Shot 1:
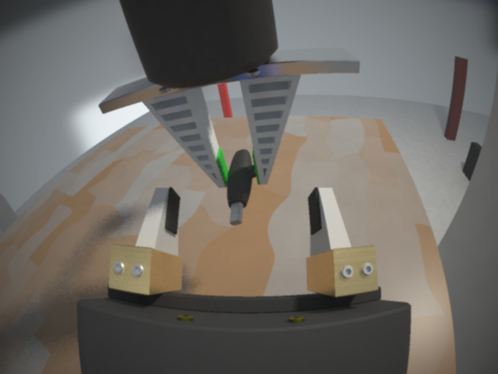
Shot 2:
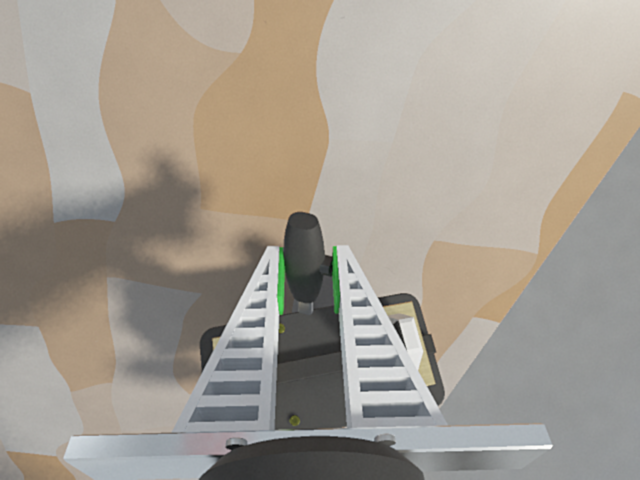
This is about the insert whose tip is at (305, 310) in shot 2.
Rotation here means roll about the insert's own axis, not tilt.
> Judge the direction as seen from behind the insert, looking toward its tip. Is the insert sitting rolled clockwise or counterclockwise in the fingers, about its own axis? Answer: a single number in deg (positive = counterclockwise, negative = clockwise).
-19
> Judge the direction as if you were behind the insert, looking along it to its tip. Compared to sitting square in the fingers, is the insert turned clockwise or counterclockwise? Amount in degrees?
Clockwise, 19 degrees
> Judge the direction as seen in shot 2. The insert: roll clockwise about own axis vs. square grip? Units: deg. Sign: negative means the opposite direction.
19
